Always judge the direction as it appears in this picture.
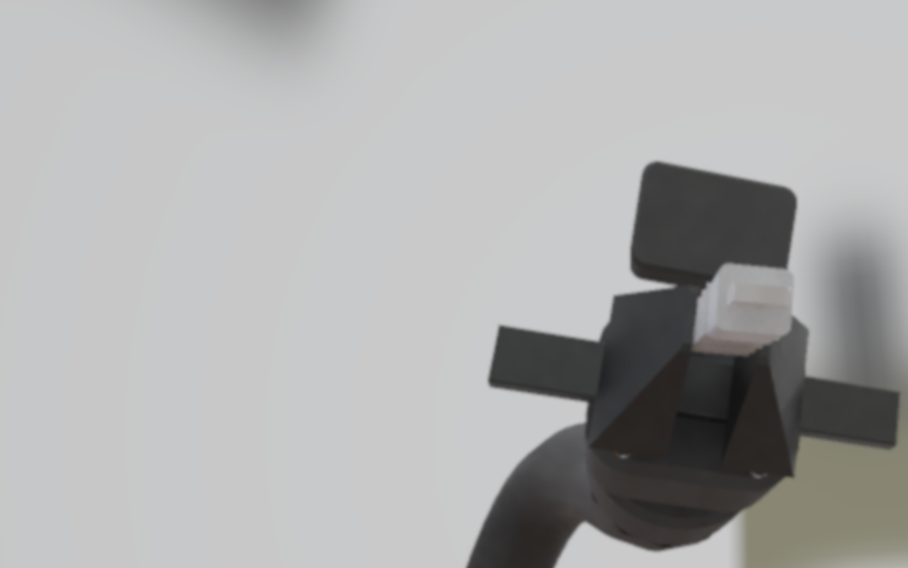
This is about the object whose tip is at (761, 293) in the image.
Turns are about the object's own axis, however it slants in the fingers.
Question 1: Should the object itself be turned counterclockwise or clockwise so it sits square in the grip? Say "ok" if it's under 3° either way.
Clockwise
